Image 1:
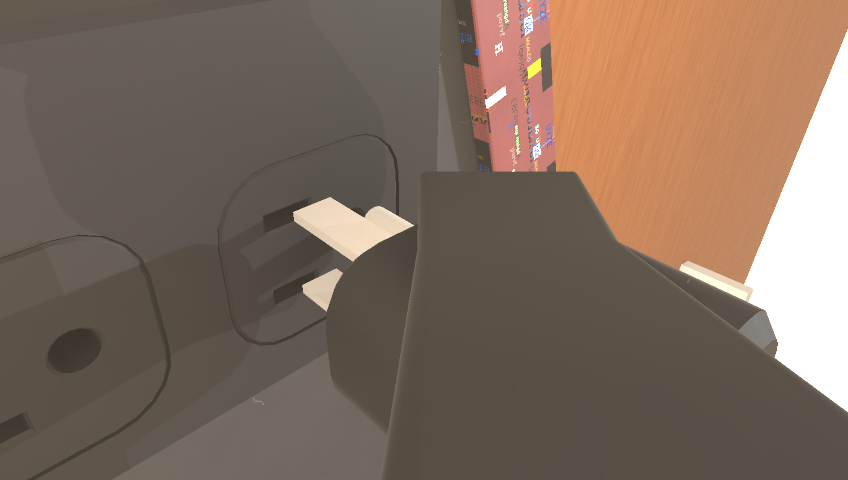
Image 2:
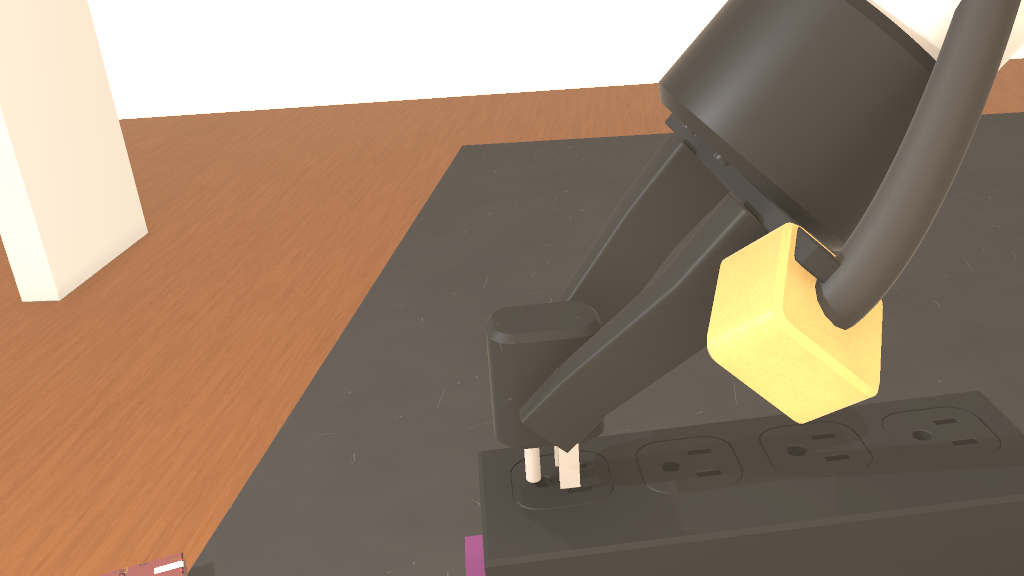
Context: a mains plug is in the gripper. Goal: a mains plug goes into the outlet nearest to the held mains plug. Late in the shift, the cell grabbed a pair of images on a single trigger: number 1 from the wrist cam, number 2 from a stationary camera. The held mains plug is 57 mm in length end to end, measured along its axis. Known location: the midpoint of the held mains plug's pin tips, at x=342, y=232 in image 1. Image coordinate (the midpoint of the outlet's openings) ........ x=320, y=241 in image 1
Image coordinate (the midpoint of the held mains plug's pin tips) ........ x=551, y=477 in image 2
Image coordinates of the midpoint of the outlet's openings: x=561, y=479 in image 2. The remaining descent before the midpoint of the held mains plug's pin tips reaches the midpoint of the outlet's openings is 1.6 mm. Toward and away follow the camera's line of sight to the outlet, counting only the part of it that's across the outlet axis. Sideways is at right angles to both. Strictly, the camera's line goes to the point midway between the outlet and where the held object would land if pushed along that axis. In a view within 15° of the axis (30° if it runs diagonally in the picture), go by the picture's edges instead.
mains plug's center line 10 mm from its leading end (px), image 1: x=384, y=259
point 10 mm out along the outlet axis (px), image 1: x=363, y=267
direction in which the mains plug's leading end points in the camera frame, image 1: [-0.68, -0.40, 0.61]
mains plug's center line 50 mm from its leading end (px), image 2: x=543, y=339
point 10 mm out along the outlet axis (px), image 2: x=558, y=453
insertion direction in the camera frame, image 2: [0.10, 0.91, 0.39]
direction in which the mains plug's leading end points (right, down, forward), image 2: [0.06, 0.92, 0.39]
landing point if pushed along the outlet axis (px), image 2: x=552, y=481
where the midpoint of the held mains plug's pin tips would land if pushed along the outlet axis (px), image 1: x=336, y=228
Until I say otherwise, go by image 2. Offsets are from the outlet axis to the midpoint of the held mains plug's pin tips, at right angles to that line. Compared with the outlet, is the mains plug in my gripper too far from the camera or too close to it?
It's too close to the camera.
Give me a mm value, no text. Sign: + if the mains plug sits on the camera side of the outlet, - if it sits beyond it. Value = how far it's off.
1.1
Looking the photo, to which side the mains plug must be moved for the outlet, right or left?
Right
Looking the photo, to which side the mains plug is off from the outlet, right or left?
Left
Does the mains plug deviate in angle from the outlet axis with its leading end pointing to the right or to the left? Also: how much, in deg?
left, 2°
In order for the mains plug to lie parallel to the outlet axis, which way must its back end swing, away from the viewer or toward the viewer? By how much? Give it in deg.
0°
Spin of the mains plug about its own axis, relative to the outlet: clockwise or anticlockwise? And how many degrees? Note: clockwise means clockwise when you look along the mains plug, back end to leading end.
anticlockwise, 1°
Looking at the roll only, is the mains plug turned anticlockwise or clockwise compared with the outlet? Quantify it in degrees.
anticlockwise, 1°
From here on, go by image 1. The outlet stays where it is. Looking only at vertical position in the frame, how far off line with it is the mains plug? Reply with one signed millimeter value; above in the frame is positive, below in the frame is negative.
+2.9 mm
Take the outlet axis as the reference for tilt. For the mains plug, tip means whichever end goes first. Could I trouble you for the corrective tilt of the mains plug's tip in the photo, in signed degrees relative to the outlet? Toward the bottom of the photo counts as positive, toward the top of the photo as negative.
+2°
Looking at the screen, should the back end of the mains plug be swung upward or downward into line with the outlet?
upward
